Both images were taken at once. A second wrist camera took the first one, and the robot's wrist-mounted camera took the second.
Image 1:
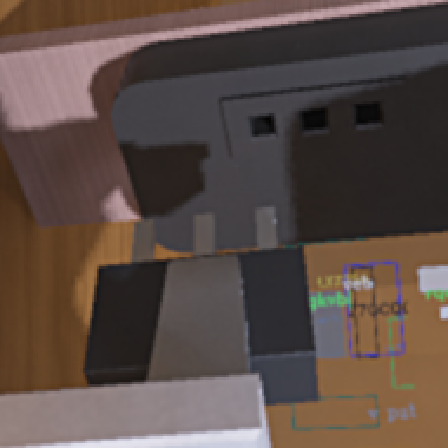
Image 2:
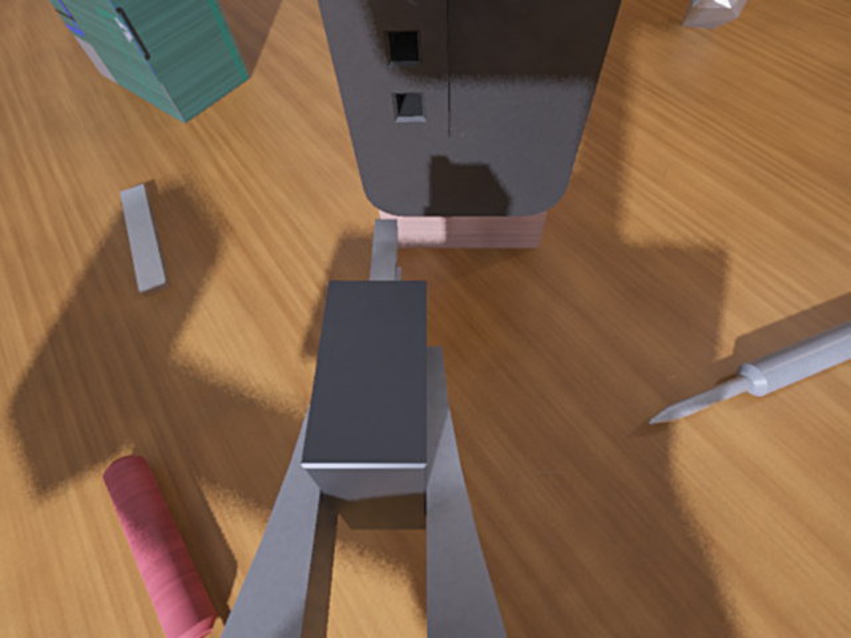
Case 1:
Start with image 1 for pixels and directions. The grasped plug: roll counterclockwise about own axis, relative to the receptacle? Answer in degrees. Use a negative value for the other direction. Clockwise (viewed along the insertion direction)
-3.2

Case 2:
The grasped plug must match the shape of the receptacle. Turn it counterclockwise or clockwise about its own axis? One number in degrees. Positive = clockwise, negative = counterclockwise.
-3.2

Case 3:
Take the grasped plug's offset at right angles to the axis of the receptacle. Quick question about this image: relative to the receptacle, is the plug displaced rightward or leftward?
It's displaced leftward.

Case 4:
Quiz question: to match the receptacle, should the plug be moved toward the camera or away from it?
Toward it

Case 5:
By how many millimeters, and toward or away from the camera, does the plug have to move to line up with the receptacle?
3 mm toward the camera.

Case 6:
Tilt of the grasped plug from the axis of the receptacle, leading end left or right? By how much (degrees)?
5.6° left

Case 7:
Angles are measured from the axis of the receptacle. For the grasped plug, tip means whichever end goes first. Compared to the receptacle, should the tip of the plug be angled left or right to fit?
Right.

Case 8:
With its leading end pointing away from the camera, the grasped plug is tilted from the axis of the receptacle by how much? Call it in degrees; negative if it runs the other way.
-1.6

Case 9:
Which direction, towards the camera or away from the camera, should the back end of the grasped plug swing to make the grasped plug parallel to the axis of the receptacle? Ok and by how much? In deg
1.6° towards
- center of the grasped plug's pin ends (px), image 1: [205, 220]
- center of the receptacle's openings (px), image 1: [314, 121]
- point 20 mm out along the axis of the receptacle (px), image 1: [313, 174]
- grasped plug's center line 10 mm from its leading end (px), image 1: [204, 255]
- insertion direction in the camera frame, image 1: [0.10, -0.69, 0.72]
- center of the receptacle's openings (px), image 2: [403, 49]
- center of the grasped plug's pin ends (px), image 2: [391, 273]
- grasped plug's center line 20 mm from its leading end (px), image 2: [386, 368]
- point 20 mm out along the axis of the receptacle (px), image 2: [395, 122]
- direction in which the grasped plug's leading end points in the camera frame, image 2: [0.00, -0.83, 0.56]
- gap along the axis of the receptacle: 35 mm
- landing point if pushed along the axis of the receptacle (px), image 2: [403, 144]
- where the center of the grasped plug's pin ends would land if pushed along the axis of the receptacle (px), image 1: [220, 124]

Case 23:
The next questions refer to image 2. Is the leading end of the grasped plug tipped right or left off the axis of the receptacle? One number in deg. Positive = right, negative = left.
-1.7

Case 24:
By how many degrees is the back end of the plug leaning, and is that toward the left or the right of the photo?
1.7°, toward the right.
